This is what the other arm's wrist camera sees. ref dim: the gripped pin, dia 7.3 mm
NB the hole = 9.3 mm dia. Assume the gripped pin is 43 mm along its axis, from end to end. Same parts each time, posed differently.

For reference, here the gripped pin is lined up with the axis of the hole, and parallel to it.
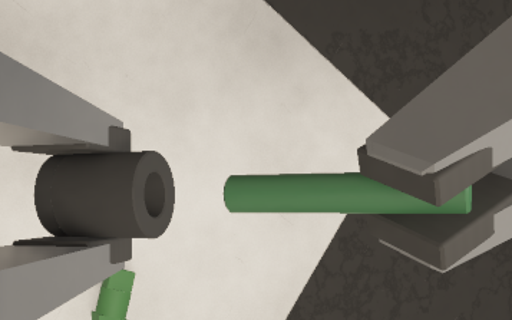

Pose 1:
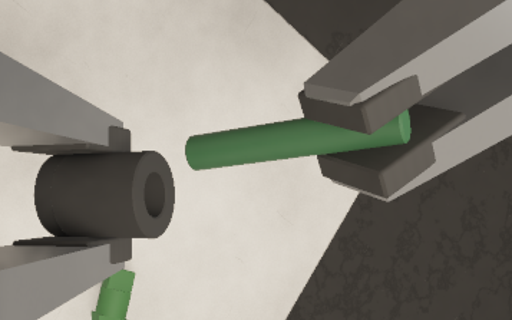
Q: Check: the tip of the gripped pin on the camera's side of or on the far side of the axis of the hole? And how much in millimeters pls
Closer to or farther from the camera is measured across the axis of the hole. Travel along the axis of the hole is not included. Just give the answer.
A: Far side, 5.4 mm
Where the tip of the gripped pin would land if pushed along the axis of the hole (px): (167, 154)

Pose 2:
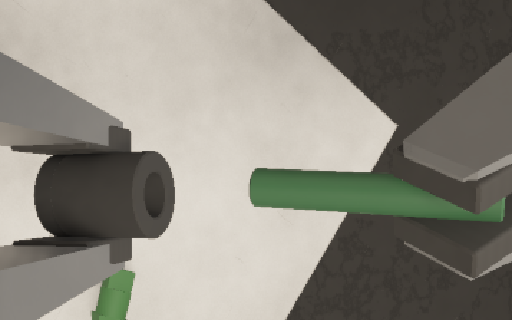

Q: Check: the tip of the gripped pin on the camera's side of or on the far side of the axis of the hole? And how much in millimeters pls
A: Camera's side, 0.7 mm
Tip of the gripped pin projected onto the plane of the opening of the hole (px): (154, 188)

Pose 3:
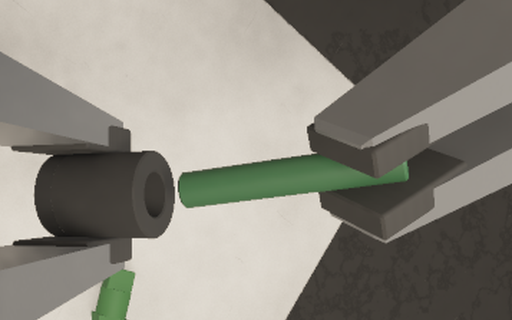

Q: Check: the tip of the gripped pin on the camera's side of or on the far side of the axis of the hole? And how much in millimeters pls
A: Far side, 1.1 mm
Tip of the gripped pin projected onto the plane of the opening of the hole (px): (158, 190)

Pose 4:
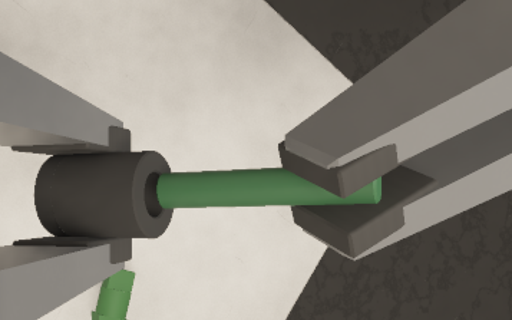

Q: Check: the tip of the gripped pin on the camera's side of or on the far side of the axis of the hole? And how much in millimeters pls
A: Far side, 1.4 mm
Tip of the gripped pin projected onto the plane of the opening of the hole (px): (159, 190)

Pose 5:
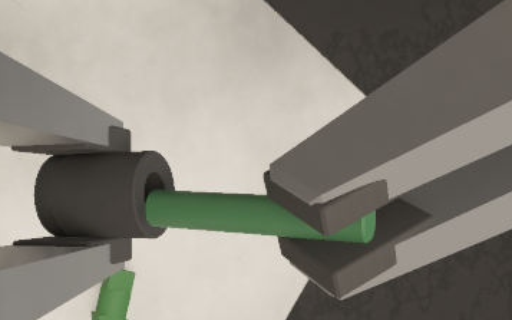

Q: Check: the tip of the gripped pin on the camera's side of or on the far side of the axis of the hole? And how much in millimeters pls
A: Camera's side, 3.9 mm
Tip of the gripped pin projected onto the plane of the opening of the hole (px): (146, 208)

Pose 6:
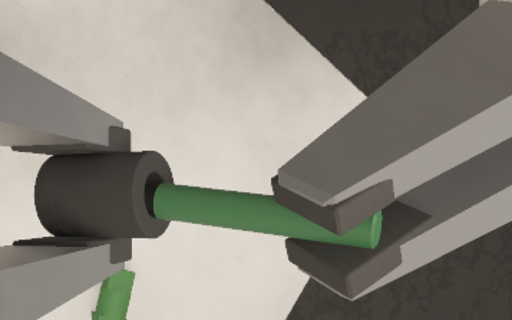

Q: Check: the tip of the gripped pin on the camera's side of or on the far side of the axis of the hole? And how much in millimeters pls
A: Camera's side, 1.5 mm
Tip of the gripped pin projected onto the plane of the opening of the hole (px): (152, 200)
